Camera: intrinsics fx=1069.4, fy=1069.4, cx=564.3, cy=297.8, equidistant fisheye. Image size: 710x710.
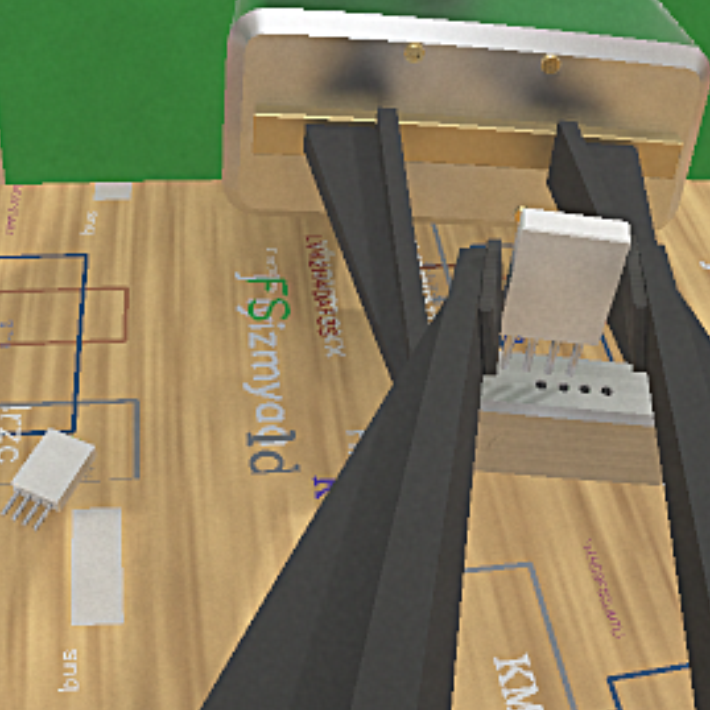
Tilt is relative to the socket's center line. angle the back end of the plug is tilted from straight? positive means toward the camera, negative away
+2.1°
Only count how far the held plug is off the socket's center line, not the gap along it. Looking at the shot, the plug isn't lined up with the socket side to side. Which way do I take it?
Right
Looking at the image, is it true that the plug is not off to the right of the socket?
Yes
